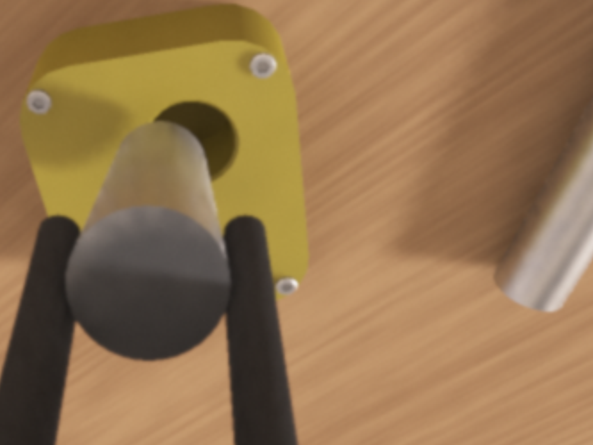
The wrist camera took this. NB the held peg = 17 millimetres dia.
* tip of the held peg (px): (160, 167)
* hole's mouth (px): (190, 144)
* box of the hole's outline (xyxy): [146, 102, 235, 183]
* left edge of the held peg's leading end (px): (114, 167)
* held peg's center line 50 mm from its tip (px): (152, 240)
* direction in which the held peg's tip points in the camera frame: [-0.01, -0.33, 0.94]
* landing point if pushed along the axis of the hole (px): (161, 146)
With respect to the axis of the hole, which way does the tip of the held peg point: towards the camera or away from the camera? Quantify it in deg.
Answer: away, 19°
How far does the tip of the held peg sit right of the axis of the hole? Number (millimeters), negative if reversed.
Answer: -5.8
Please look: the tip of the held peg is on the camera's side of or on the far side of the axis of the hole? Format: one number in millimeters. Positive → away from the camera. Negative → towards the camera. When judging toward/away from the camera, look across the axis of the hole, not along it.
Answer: +0.5
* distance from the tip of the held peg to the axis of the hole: 5.8 mm
